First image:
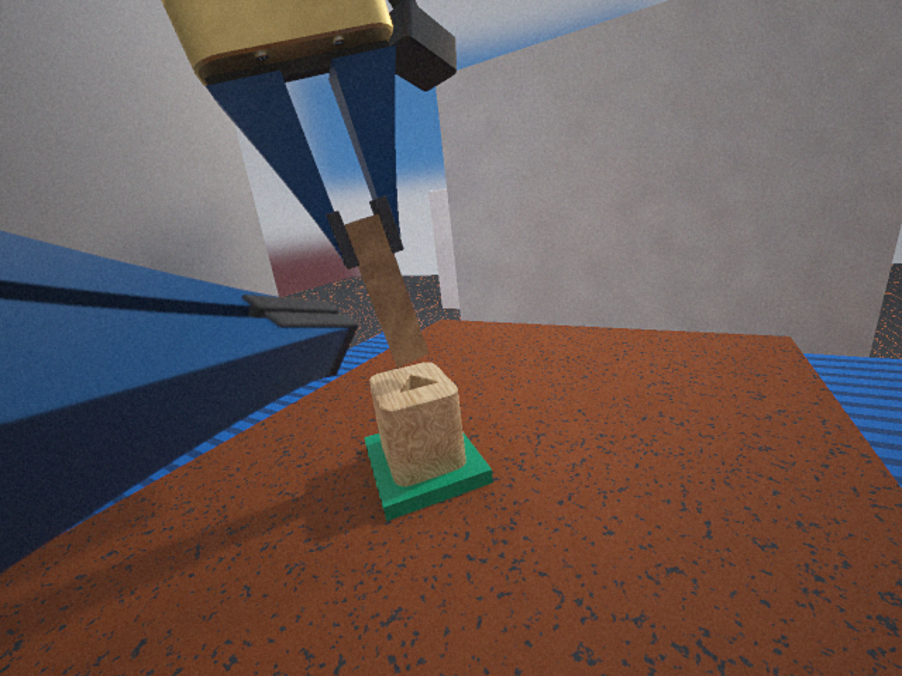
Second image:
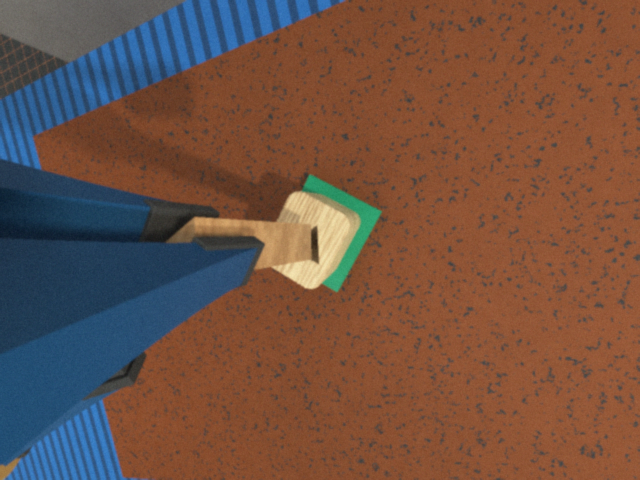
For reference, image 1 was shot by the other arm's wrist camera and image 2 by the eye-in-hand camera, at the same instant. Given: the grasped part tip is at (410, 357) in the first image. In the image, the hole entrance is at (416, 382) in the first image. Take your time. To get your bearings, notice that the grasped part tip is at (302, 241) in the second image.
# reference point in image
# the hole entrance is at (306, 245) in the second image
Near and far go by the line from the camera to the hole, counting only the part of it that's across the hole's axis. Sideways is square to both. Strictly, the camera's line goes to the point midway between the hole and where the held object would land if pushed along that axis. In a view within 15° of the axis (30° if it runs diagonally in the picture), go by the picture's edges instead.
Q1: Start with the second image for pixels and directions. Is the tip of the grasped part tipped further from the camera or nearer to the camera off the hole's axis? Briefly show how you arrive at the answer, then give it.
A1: Tip at (302, 241)
30 mm back along its center line: (274, 243)
If it were straight, that would be at (283, 248)
The difference has a component of 6.4 px further from the camera
At about 1.76 px/mm, that's 6.4 / 1.76 = 3.6 mm
Its rear end leans asin(3.6 / 30) = 7° that way, so its tip points nearer to the camera
Answer: nearer
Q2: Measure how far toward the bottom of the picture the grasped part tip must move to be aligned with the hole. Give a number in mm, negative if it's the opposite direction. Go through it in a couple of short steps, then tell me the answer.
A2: Tip at (302, 241), hole at (306, 245)
Gap along the axis ≈ 15.3 mm
Pushed straight in, it lands at (309, 239)
Its miss has a component of 4.5 px toward the top of the picture
Scale that way ≈ 1.5 px/mm
Offset = 4.5 / 1.5 = 3.0 mm
Answer: 3.0
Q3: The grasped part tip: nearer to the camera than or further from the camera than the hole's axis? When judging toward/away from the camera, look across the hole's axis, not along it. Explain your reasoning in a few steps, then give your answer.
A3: The second image: tip at (302, 241), hole at (306, 245)
The first image: tip at (410, 357), hole at (416, 382)
Let g be the gap along the axis, d the offset away from the second image's camera, and s the offset downward in the second image
s ≈ -3.0 mm
In the second image it looks 1.9 mm out along the axis: 0.34 g + 0.94 d + 0.02 s = 1.9
In the first image it looks 15.8 mm out along the axis: 0.91 g - 0.36 d - 0.2 s = 15.8
Solving: g = 15.3 mm, d = -3.5 mm
Answer: nearer
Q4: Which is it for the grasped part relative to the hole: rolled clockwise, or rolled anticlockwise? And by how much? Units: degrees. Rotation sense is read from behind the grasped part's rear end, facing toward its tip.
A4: 0 deg
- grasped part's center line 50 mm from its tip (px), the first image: (383, 282)
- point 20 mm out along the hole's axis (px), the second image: (296, 249)
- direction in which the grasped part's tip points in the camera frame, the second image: [0.42, -0.02, 0.91]
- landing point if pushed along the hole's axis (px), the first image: (414, 379)
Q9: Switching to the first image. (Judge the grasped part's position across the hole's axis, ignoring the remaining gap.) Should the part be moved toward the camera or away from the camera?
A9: toward the camera
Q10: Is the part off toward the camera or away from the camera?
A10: away from the camera
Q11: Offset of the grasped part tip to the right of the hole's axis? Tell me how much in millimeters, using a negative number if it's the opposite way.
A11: -0.9
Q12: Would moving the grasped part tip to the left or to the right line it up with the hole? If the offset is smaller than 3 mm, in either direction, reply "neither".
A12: neither
